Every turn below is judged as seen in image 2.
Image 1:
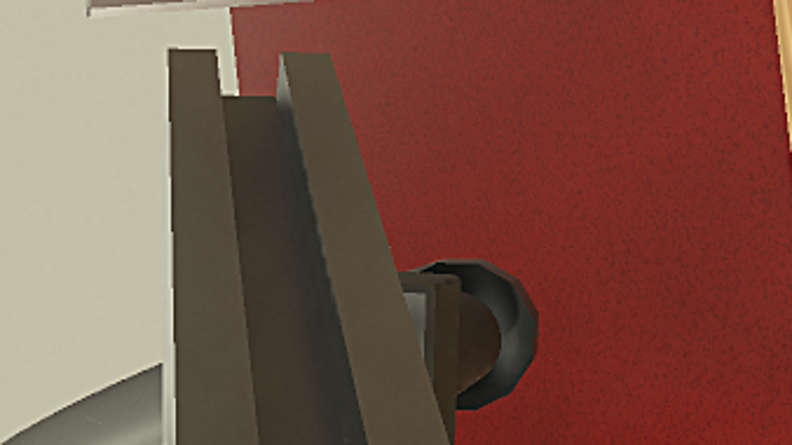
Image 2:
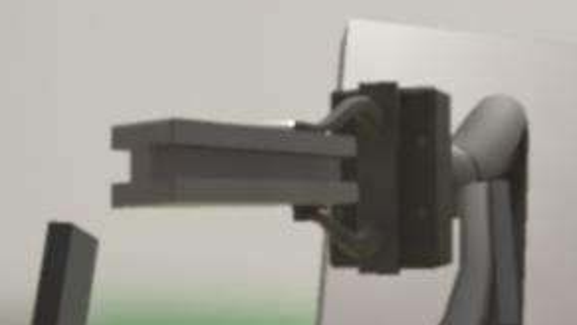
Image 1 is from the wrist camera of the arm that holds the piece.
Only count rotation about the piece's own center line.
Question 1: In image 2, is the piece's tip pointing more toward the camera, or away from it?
Toward
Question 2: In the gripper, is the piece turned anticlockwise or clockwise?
Anticlockwise
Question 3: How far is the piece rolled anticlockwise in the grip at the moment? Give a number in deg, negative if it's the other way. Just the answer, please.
3
